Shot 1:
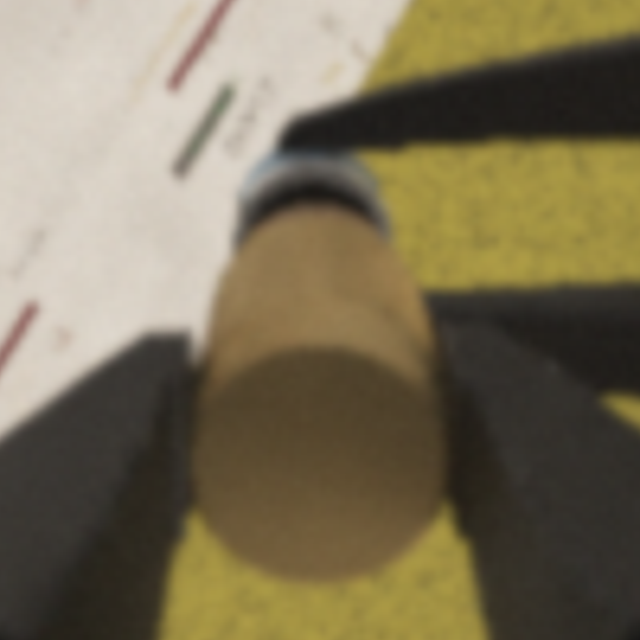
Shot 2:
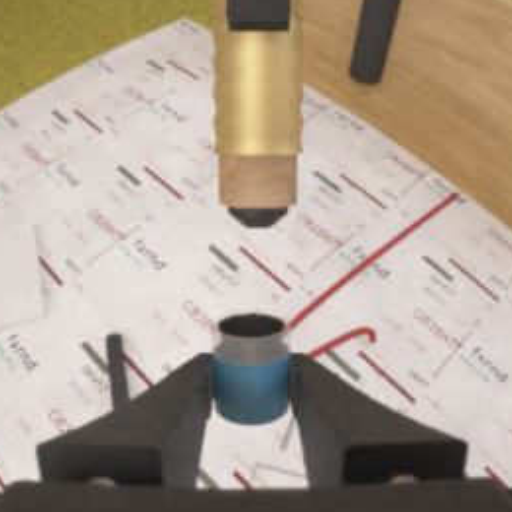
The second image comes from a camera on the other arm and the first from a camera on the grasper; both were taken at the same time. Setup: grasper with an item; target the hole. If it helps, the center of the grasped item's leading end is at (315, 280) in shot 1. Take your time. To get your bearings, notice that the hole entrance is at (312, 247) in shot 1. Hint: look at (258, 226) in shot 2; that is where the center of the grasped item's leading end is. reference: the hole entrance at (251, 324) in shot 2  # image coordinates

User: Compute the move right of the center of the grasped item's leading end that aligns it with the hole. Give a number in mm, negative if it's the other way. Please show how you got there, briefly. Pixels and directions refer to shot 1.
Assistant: Leading end at (315, 280), hole at (312, 247)
Gap along the axis ≈ 25.1 mm
Pushed straight in, it lands at (311, 233)
Its miss has a component of 0.5 px left
Scale that way ≈ 8.08 px/mm
Offset = 0.5 / 8.08 = 0.1 mm
So: 0.1

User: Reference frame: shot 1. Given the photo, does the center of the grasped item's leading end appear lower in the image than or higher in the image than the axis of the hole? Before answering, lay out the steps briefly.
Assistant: Leading end at (315, 280), hole at (312, 247)
Gap along the axis ≈ 25.1 mm
Pushed straight in, it lands at (311, 233)
Its miss has a component of 14.3 px up in the image
Scale that way ≈ 7.9 px/mm
Offset = 14.3 / 7.9 = 1.8 mm
So: Higher

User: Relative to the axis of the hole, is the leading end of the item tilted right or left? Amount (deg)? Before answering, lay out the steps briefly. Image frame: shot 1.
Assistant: Leading end at (315, 280)
50 mm back along its center line: (318, 422)
If it were straight, that would be at (326, 422)
The difference has a component of 8.1 px left
At about 12.45 px/mm, that's 8.1 / 12.45 = 0.7 mm
Its rear end leans asin(0.7 / 50) = 1° that way, so its leading end points right
So: Right, 1 deg
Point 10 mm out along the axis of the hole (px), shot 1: (313, 265)
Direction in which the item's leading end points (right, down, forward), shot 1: [-0.01, -0.22, 0.98]
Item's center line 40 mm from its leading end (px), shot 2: (257, 59)
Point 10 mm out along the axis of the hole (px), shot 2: (250, 286)
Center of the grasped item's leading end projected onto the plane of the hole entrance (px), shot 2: (258, 324)
